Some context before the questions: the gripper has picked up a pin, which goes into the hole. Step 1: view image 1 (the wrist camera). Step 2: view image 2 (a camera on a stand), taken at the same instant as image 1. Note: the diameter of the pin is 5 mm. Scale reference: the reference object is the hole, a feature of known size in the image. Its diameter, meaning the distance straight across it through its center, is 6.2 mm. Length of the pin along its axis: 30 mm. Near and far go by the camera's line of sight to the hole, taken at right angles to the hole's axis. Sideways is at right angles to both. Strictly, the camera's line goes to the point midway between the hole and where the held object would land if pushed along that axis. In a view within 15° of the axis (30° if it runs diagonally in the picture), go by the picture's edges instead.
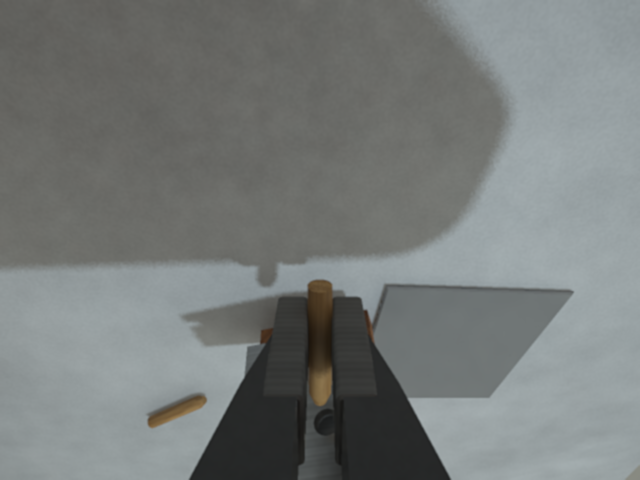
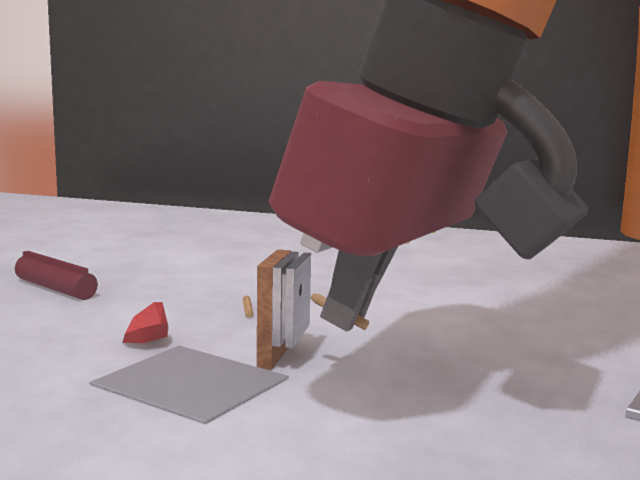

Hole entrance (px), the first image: (326, 421)
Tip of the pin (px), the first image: (319, 400)
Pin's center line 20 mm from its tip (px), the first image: (319, 329)
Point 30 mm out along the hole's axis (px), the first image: (286, 356)
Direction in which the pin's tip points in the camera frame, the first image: [0.00, 0.91, 0.42]
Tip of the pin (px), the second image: (312, 296)
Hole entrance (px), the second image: (300, 290)
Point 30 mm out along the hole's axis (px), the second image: (362, 295)
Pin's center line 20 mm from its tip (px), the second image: (347, 315)
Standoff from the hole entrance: 5.9 mm
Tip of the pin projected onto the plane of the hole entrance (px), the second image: (300, 294)
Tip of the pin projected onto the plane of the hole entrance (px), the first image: (326, 411)
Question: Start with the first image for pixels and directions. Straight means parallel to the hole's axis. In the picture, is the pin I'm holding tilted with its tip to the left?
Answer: Yes
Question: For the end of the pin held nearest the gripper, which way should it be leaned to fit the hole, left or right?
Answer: left
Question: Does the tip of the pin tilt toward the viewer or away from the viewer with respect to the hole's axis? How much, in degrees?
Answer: Toward, 10 degrees
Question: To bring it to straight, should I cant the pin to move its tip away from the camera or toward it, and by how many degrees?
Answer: Tip away from the camera, 10°
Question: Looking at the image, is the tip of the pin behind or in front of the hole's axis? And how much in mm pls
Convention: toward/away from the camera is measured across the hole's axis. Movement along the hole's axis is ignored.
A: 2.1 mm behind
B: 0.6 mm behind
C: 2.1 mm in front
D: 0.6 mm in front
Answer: A
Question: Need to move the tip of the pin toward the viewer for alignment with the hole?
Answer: Yes
